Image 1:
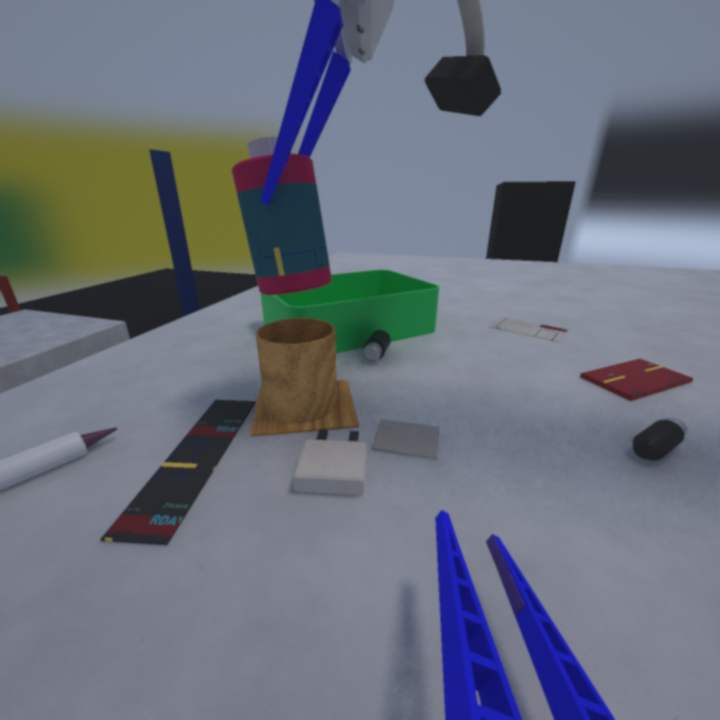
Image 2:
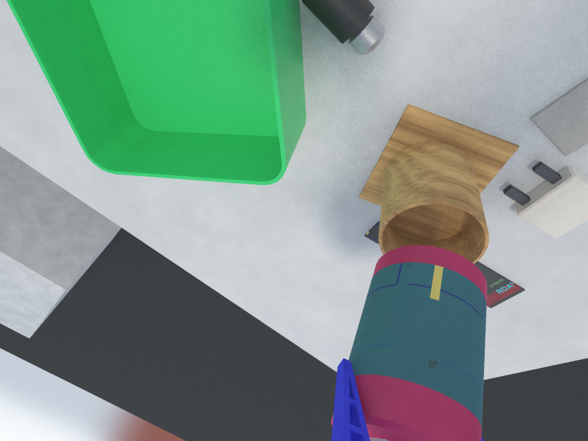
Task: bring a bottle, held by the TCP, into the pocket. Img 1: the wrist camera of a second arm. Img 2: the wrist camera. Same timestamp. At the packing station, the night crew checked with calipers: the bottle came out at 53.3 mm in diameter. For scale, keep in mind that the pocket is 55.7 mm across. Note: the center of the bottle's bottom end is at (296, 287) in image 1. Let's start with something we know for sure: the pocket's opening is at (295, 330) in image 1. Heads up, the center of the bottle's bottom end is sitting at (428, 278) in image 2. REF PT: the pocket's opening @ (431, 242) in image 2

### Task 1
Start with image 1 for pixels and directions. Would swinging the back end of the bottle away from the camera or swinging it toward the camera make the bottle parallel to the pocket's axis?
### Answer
Toward
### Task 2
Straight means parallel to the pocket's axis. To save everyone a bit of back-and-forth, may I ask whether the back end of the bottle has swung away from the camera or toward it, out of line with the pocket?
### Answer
Away
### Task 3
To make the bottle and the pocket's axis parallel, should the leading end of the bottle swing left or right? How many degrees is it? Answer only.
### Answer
7° left
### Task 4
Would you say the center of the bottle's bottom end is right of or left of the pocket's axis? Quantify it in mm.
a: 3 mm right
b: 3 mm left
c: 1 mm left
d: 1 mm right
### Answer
a
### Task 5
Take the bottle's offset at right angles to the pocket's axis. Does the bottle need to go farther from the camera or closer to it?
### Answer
Closer to the camera, by 5 mm.
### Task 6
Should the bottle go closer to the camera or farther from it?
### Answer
Closer
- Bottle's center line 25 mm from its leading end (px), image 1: (289, 252)
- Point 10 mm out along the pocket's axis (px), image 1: (295, 317)
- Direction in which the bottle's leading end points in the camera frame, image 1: [0.14, 0.93, 0.33]
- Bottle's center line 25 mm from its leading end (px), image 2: (421, 320)
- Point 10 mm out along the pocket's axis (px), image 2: (432, 254)
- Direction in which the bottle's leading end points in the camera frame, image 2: [0.36, -0.69, 0.63]
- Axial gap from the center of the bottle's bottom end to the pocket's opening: 31 mm
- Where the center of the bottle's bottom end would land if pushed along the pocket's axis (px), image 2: (426, 236)
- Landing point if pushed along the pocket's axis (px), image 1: (299, 327)
